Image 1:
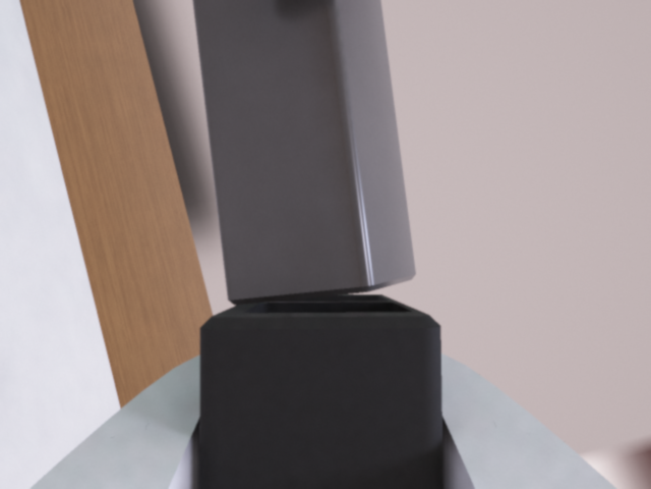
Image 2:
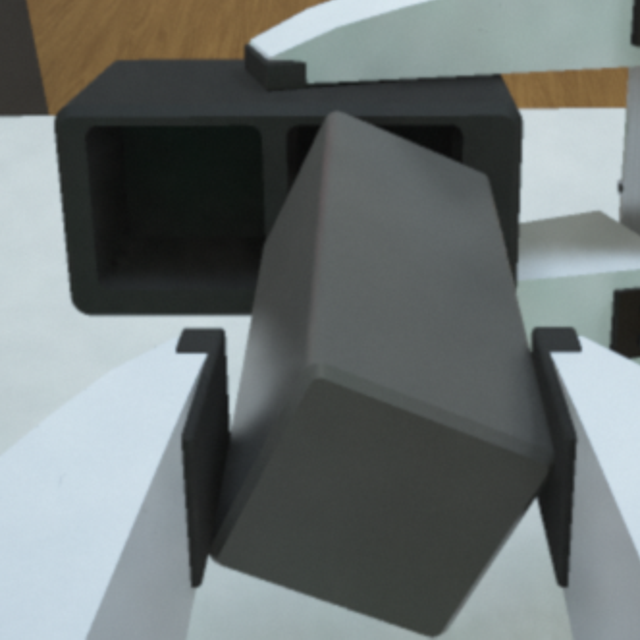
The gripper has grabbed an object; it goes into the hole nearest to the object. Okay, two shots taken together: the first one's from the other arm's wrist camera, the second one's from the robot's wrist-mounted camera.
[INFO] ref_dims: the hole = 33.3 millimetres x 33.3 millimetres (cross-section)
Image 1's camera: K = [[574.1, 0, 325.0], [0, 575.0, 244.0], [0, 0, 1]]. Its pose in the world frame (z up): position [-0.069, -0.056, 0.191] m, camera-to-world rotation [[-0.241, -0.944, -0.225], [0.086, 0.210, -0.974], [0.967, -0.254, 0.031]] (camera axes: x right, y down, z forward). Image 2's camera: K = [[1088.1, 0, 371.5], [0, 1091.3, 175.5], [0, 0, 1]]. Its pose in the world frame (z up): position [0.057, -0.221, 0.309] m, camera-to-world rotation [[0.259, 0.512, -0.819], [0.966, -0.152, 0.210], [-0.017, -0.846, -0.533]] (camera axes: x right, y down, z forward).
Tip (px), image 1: (327, 291)
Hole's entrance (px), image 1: (327, 306)
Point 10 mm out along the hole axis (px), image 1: (326, 261)
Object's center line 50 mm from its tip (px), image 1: (300, 71)
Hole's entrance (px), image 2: (374, 208)
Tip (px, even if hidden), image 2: (374, 214)
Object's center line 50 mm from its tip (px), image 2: (377, 366)
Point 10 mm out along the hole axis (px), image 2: (374, 227)
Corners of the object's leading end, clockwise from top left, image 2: (334, 113), (484, 178), (412, 307), (268, 249)
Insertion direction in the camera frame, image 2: [0.00, -0.31, 0.95]
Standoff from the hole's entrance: 3 mm
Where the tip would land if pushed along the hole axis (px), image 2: (374, 208)
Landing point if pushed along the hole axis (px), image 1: (327, 306)

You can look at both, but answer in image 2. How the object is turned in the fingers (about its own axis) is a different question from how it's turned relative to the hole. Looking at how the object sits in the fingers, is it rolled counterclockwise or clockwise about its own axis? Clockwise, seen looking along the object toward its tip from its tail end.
Clockwise

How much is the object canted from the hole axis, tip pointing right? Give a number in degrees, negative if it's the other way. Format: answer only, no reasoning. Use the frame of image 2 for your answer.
-1

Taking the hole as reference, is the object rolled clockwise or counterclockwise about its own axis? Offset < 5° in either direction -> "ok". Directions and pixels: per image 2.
Clockwise

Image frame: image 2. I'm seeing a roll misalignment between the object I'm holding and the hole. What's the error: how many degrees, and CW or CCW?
25° CW

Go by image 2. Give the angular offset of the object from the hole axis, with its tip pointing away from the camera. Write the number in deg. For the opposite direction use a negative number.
-7

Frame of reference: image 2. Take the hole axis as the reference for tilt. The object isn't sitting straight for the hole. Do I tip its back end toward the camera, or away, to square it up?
Toward

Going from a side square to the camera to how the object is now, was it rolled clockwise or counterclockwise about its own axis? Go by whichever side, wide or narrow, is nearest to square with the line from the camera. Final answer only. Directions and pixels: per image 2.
Clockwise
